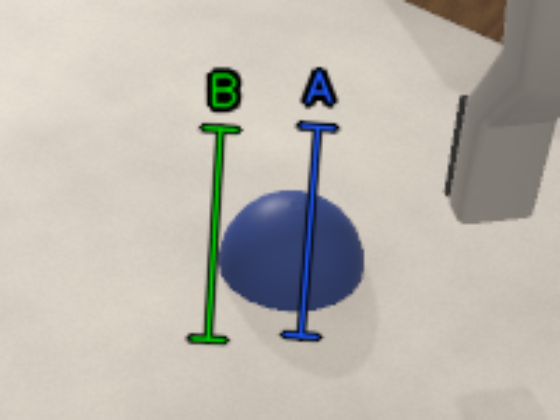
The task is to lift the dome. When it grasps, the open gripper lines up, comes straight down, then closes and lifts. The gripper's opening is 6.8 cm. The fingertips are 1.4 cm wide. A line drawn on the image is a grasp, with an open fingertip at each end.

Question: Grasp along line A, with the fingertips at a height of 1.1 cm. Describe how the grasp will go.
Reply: It slips out of the fingers as they lift.
